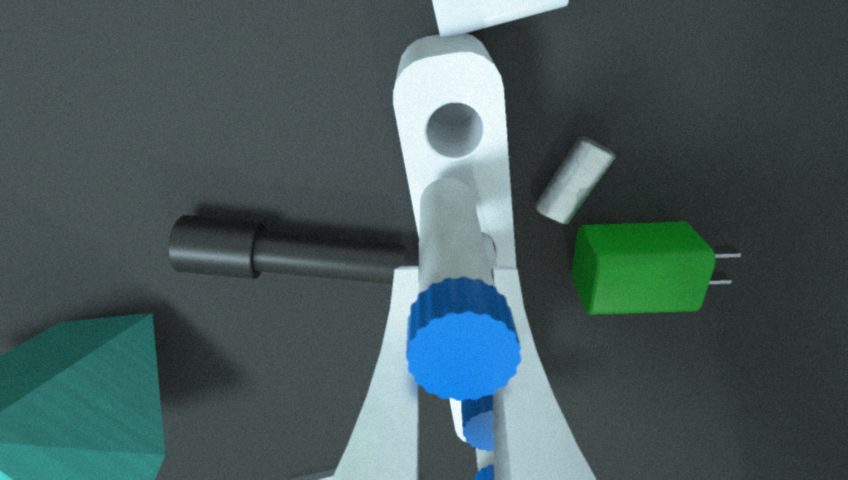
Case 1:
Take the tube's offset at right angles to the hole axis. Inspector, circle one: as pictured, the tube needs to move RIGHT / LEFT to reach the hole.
Right
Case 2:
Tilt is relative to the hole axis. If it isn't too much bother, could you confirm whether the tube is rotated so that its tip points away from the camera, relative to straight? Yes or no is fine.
Yes
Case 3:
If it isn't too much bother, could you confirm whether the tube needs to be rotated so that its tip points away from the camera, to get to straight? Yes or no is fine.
No
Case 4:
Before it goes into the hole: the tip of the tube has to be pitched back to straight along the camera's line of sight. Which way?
Toward the lens
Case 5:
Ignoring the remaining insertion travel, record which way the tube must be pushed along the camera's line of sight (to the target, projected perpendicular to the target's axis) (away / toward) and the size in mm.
Toward, 18.7 mm
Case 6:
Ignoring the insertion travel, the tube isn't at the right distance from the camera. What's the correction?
Bring it closer to the camera.
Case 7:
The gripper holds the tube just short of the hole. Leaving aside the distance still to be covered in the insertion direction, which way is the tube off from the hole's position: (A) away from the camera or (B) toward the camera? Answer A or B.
A
